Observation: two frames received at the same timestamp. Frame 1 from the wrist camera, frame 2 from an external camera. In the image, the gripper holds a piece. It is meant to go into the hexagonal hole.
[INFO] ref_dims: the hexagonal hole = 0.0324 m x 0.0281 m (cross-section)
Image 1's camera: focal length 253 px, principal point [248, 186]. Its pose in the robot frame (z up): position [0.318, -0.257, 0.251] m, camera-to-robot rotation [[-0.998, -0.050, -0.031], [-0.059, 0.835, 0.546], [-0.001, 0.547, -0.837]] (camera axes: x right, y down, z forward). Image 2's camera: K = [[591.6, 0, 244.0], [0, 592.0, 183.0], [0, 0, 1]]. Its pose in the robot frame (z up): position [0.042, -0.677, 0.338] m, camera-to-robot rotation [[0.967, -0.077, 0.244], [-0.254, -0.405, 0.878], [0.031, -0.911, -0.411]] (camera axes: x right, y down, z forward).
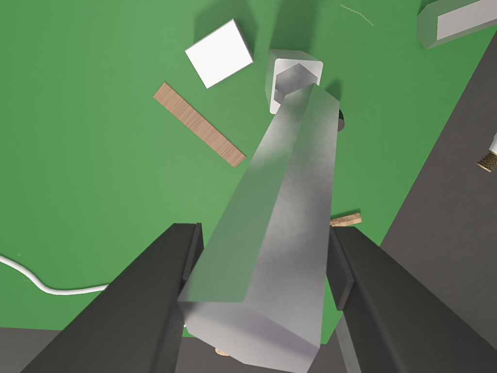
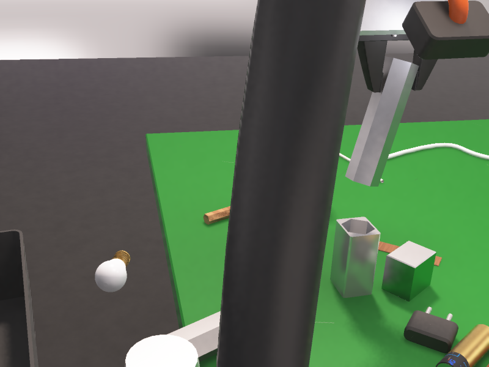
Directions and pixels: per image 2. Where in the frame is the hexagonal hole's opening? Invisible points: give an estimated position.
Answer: [358, 226]
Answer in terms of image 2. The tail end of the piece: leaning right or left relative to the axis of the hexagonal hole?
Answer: right
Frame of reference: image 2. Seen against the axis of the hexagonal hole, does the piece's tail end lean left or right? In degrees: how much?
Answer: right, 11°
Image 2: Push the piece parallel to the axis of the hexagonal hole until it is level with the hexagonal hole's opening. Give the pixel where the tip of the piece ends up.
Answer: [356, 225]
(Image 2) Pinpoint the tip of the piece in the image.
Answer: [361, 181]
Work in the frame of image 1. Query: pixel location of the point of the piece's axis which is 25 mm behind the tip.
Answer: [303, 135]
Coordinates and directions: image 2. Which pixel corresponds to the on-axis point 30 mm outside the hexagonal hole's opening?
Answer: [361, 198]
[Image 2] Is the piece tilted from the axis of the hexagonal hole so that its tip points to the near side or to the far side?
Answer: near side
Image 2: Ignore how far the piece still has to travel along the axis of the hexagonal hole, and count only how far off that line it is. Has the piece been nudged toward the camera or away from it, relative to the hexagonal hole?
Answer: Away from it
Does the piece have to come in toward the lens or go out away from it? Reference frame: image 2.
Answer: in
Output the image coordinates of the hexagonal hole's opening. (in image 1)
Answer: [295, 88]
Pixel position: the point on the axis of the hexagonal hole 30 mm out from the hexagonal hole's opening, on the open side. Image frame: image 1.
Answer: [303, 100]
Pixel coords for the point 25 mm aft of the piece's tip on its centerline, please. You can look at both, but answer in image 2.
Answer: [369, 156]
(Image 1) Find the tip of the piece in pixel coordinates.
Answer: [309, 113]
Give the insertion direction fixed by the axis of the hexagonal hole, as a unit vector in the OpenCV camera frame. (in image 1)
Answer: [0.00, -0.55, 0.84]
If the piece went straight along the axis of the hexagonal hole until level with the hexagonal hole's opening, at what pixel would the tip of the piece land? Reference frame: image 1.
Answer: [295, 92]
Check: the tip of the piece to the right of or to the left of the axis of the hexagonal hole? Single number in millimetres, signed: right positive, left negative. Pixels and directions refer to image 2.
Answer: -1.9
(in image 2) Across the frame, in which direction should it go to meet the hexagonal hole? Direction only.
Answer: right
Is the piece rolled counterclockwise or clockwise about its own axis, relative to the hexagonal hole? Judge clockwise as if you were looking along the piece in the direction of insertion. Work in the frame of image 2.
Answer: counterclockwise
